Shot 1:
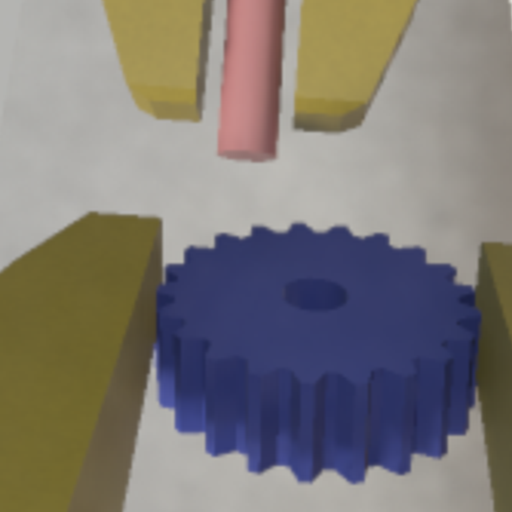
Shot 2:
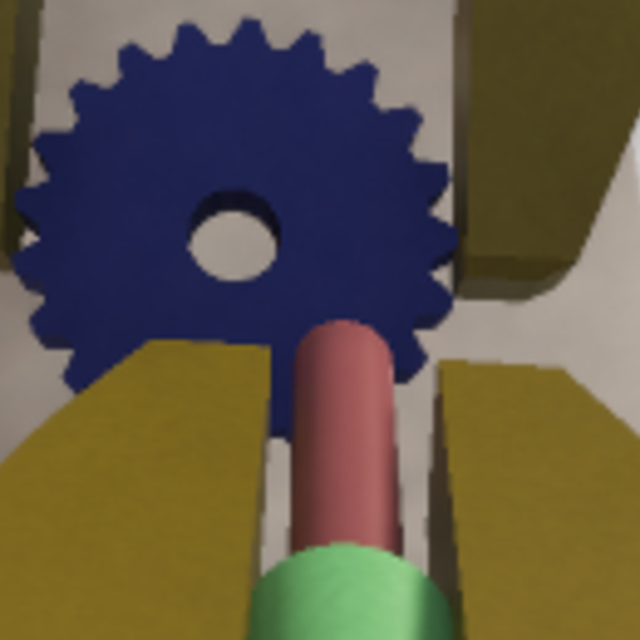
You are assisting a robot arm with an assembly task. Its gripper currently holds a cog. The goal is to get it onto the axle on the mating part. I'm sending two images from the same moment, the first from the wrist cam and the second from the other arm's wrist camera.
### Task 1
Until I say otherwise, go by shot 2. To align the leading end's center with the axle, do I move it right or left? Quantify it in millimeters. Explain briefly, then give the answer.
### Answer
Leading end at (234, 234), axle at (343, 364)
Gap along the axis ≈ 12.7 mm
Pushed straight on, it lands at (225, 324)
Its miss has a component of 118.9 px left
Scale that way ≈ 16.97 px/mm
Offset = 118.9 / 16.97 = 7.0 mm
Answer: right, 7.0 mm
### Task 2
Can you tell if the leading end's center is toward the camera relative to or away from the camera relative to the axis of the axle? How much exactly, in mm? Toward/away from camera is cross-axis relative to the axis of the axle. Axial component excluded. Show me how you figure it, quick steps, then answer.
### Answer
Shot 2: leading end at (234, 234), axle at (343, 364)
Shot 1: leading end at (314, 294), axle at (246, 156)
Let g be the gap along the axis, d the offset away from shot 2's camera, and s the offset to the right in shot 2
s ≈ -7.0 mm
In shot 2 it looks 8.3 mm out along the axis: 0.47 g - 0.88 d - 0.05 s = 8.3
In shot 1 it looks 12.0 mm out along the axis: 0.98 g + 0.18 d + 0.01 s = 12.0
Solving: g = 12.7 mm, d = -2.2 mm
Answer: toward, 2.2 mm
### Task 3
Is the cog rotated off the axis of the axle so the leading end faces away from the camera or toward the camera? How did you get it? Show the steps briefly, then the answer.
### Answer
Leading end at (234, 234)
10 mm back along its center line: (232, 256)
If it were straight, that would be at (239, 173)
The difference has a component of 73.0 px away from the camera
At about 13.12 px/mm, that's 73.0 / 13.12 = 5.6 mm
Its rear end leans asin(5.6 / 10) = 34° that way, so its leading end points toward the camera
Answer: toward
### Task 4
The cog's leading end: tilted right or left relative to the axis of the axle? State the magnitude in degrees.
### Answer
right, 2 deg
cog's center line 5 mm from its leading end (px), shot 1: (313, 342)
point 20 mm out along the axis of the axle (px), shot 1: (233, 370)
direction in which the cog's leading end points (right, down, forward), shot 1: [-0.02, -0.95, -0.30]
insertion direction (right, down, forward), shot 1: [0.09, -0.96, 0.27]
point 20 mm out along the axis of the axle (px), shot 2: (340, 223)
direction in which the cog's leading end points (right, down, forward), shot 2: [-0.10, -0.26, -0.96]
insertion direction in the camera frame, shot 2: [-0.14, 0.32, -0.94]
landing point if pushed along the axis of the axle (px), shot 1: (321, 157)
